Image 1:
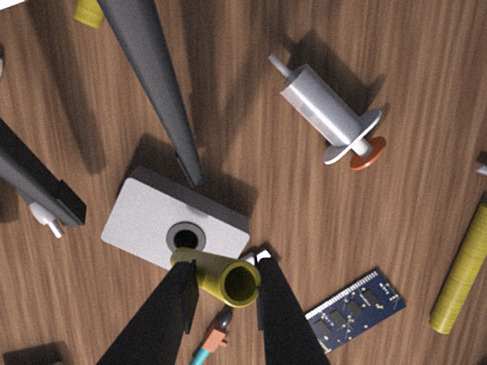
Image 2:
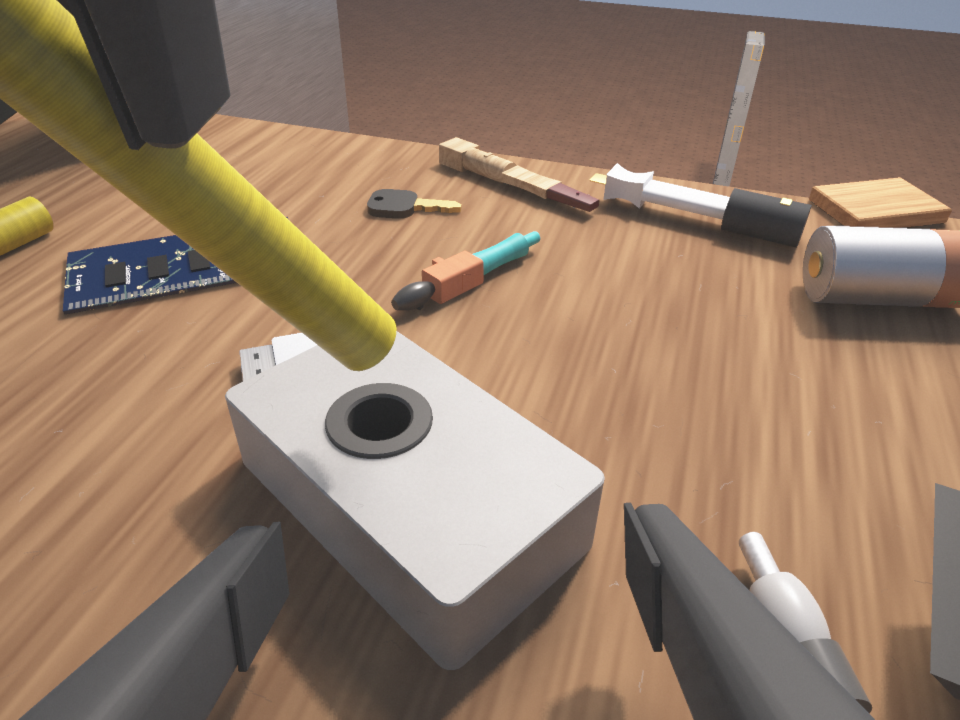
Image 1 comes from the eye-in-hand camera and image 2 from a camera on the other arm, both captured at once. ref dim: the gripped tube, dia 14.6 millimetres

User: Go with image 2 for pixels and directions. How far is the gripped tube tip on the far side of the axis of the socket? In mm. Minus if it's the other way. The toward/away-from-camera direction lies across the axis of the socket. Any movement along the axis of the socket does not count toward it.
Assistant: 1.5

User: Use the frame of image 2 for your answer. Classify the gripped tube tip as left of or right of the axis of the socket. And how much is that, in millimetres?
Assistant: 0.8 mm left

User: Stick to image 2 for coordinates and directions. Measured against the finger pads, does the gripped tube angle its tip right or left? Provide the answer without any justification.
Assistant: right

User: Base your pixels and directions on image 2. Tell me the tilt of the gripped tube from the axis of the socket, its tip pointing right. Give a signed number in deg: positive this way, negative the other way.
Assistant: 30

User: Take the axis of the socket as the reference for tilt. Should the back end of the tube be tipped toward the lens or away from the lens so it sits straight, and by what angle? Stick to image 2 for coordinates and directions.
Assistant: Away from the lens, 15°

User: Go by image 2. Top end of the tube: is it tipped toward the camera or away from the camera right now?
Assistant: toward
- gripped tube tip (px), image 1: (182, 260)
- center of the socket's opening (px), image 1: (185, 240)
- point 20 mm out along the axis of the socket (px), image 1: (180, 257)
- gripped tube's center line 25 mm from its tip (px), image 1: (192, 264)
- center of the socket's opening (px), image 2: (379, 416)
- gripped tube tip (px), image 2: (367, 341)
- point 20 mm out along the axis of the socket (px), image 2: (372, 348)
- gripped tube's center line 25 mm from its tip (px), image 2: (293, 277)
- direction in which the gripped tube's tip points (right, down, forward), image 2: [0.45, 0.47, 0.76]
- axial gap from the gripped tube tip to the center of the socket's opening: 20.8 mm
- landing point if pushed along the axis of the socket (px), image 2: (375, 412)
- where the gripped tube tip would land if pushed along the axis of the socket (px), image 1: (188, 242)
